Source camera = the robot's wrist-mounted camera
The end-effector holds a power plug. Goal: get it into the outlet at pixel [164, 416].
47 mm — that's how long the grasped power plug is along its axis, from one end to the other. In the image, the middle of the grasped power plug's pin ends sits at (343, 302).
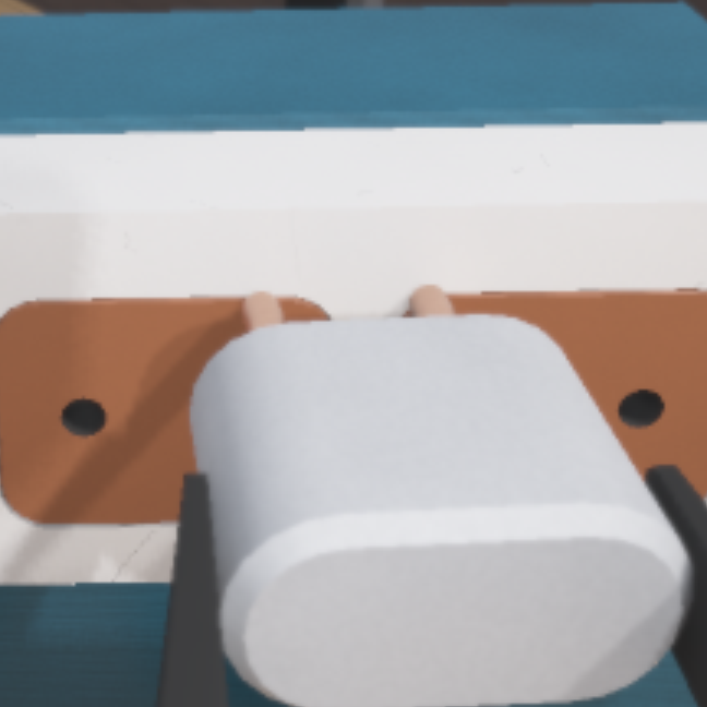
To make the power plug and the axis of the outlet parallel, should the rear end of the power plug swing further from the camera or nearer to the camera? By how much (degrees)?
0°
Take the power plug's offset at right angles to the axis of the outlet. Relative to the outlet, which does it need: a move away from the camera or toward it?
away
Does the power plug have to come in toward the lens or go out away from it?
out
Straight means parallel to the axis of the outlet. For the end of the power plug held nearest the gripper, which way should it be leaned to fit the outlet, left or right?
left
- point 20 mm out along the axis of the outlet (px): (169, 538)
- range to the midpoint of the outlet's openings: 16.1 cm
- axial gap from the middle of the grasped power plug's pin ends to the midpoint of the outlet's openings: 0.7 mm
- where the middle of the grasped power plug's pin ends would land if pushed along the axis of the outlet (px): (342, 299)
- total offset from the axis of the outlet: 25.7 mm
